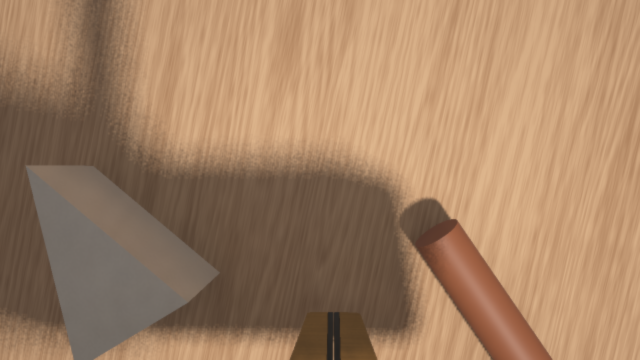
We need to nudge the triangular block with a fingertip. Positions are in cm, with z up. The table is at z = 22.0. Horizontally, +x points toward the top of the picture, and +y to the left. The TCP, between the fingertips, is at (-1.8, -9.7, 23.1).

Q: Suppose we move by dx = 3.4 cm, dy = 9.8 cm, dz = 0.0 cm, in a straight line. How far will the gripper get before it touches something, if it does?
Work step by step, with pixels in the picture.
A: Path of the gripper's tip: (333, 315) to (42, 212)
Height above the table: 1.1 cm to 1.1 cm
After 3.4 cm, a finger hits the triangular block at (201, 287).
Answer: About 3.4 cm

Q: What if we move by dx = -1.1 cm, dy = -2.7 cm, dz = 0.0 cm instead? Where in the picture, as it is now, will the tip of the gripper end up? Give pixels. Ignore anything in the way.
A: (415, 350)

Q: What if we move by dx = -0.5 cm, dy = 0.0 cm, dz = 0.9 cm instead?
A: (333, 344)
